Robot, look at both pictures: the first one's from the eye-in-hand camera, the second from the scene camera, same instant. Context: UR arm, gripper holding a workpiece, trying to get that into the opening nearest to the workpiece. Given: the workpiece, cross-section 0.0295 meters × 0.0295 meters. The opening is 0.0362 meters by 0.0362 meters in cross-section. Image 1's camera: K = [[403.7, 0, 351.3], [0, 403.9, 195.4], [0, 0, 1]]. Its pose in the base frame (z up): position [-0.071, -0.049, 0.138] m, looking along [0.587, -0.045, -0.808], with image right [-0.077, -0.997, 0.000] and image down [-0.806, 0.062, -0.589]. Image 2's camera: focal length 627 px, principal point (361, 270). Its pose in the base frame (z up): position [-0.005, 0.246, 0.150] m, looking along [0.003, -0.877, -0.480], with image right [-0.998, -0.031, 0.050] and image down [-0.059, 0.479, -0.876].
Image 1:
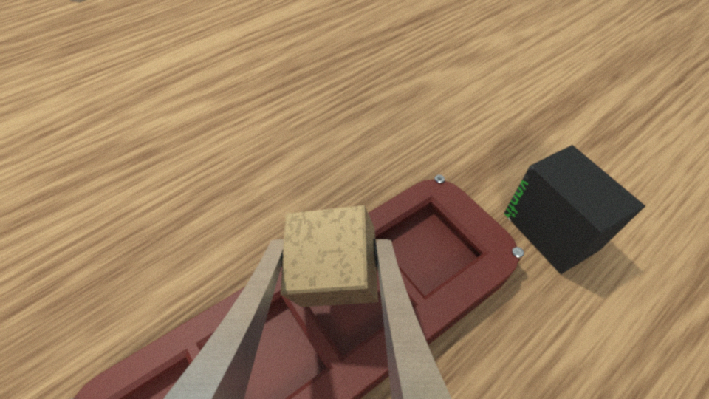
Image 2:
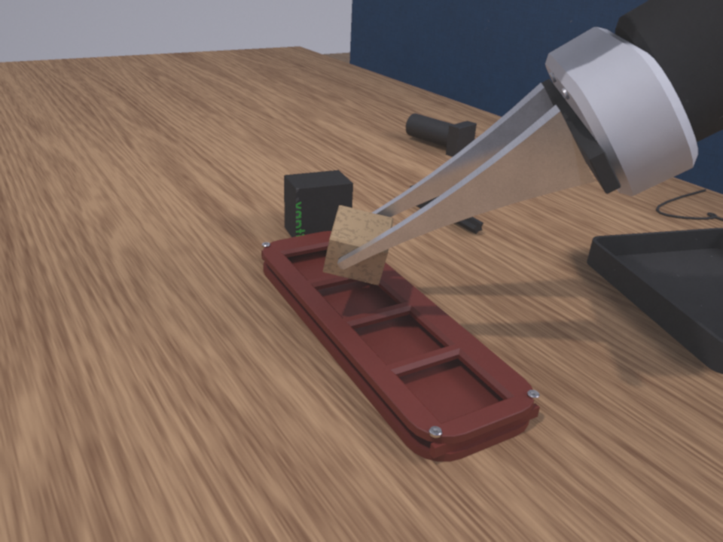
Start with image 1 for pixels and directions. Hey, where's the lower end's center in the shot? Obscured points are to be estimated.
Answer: (339, 267)
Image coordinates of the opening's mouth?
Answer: (353, 294)
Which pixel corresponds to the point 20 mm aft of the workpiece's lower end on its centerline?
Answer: (325, 251)
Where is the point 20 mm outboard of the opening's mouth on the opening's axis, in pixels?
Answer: (353, 274)
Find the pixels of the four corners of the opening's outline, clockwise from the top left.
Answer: (295, 285), (362, 243), (412, 303), (342, 355)
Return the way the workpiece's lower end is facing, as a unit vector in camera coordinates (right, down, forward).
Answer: [0.21, 0.43, 0.88]
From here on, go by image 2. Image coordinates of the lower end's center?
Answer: (354, 261)
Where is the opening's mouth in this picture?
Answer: (357, 292)
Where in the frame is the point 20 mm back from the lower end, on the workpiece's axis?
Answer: (361, 232)
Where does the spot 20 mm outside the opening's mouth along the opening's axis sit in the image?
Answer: (359, 260)
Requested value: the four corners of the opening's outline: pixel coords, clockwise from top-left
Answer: (314, 284), (369, 271), (402, 300), (344, 315)
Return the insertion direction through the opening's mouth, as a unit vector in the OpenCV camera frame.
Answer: [-0.05, 0.88, 0.48]
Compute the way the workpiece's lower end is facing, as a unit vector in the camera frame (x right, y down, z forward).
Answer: [-0.19, 0.73, 0.66]
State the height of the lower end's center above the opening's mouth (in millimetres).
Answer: 22.0 mm
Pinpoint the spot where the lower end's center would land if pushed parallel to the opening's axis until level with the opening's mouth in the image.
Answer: (352, 296)
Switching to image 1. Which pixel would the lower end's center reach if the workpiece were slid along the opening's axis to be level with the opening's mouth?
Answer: (340, 289)
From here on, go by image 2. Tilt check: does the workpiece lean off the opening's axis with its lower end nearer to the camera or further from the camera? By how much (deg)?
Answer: Further, 13°
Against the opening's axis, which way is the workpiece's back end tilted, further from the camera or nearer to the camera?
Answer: Nearer
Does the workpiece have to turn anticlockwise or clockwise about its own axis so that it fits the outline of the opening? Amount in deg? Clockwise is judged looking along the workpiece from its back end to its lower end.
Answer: Anticlockwise, 35°
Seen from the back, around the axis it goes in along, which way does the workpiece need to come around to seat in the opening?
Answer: Counterclockwise
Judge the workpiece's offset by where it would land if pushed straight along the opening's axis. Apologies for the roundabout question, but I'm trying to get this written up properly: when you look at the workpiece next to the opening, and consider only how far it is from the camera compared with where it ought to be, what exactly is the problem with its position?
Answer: It's too close to the camera
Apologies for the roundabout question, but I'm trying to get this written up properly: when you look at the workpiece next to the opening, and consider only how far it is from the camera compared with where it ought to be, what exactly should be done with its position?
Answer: Move it farther from the camera
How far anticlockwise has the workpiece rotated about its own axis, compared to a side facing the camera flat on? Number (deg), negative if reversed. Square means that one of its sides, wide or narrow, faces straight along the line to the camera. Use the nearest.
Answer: 1
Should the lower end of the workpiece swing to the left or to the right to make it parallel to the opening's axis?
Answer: Right
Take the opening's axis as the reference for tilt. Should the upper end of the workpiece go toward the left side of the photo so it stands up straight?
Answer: Yes
